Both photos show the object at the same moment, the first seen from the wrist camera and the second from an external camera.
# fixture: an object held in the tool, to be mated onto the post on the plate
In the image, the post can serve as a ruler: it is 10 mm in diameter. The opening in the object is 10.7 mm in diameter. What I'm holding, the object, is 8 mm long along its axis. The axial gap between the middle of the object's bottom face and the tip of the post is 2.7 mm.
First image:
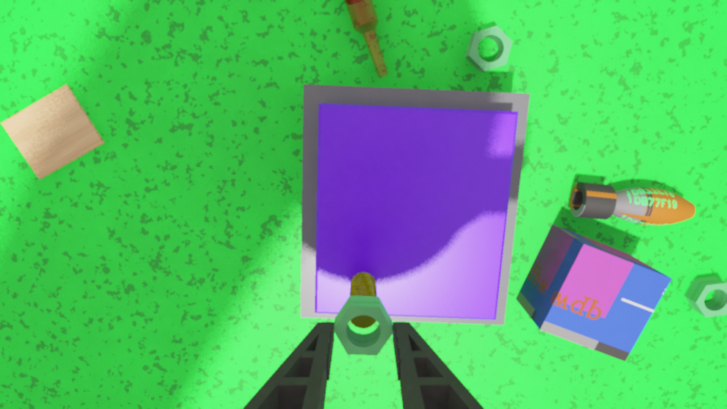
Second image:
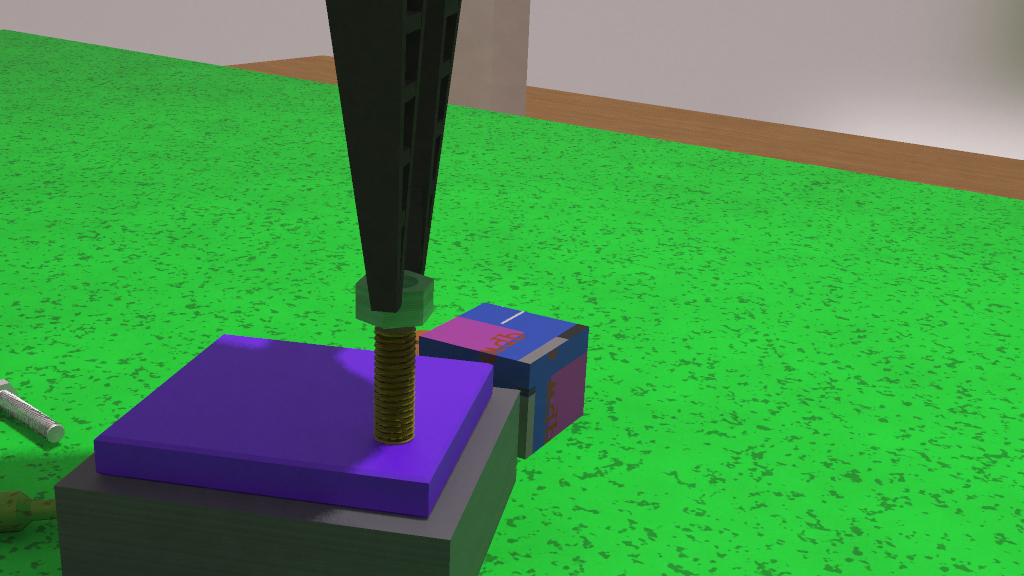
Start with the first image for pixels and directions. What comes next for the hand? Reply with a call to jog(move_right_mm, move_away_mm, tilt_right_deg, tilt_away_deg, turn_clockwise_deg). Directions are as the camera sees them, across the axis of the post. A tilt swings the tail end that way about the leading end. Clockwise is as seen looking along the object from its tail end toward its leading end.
jog(0.0, 0.2, 0, 0, 0)
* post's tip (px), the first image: [363, 315]
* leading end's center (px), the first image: [363, 318]
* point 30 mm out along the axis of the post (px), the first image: [363, 365]
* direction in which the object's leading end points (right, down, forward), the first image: [0.00, -0.21, 0.98]
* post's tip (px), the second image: [395, 327]
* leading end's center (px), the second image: [394, 316]
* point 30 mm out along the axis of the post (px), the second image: [396, 201]
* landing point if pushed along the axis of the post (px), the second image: [394, 327]
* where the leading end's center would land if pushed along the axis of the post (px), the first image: [363, 315]
